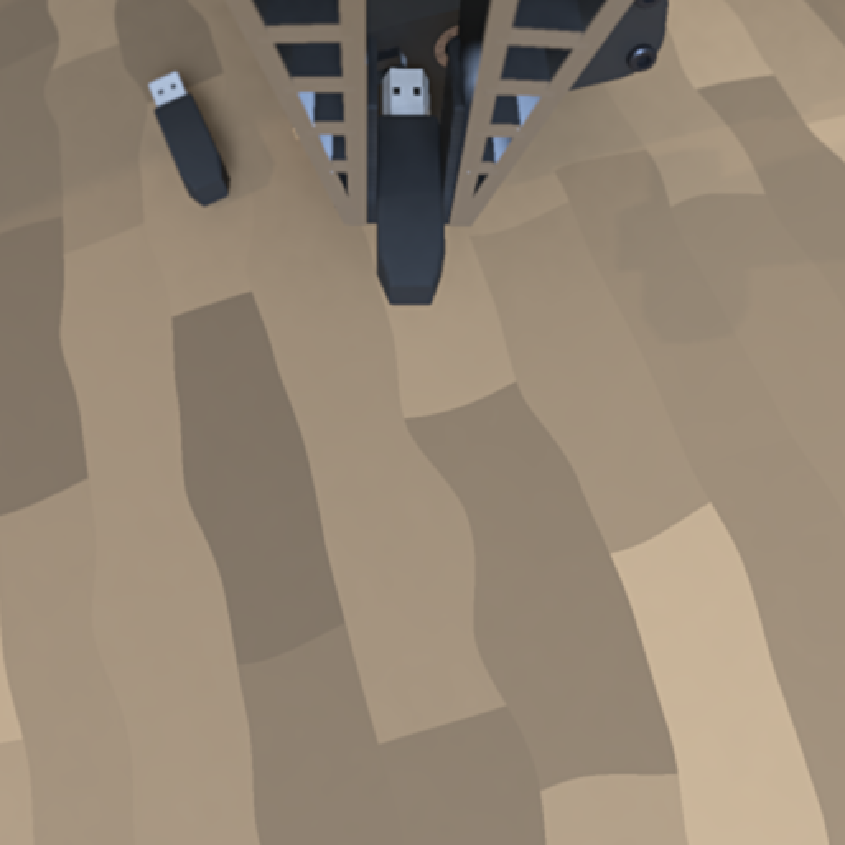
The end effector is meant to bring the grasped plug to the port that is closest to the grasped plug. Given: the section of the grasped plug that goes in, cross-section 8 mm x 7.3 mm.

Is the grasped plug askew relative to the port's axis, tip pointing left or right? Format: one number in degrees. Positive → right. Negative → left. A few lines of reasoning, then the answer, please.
Tip at [405, 81]
30 mm back along its center line: [409, 216]
If it were straight, that would be at [458, 196]
The difference has a component of 53.5 px left
At about 6.17 px/mm, that's 53.5 / 6.17 = 8.7 mm
Its back end leans asin(8.7 / 30) = 17° that way, so its tip points right
Final answer: 17
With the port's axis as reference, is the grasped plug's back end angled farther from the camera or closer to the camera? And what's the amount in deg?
farther, 3°
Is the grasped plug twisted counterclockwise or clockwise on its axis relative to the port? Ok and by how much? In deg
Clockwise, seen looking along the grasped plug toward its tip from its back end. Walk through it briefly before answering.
Across its tip, its midline runs from [383, 81] to [427, 81]
Matched to the port, that would run from [383, 83] to [427, 79]
So it's rolled about 8° clockwise
Final answer: clockwise, 8°
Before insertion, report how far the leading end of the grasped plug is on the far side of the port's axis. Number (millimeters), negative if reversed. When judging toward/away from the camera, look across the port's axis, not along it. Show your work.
Tip at [405, 81], port at [384, 67]
Gap along the axis ≈ 6.4 mm
Pushed straight in, it lands at [395, 60]
Its miss has a component of 1.8 px closer to the camera
Scale that way ≈ 3.96 px/mm
Offset = 1.8 / 3.96 = 0.5 mm
Final answer: -0.5
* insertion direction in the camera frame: [-0.26, -0.87, 0.41]
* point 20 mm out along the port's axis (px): [416, 136]
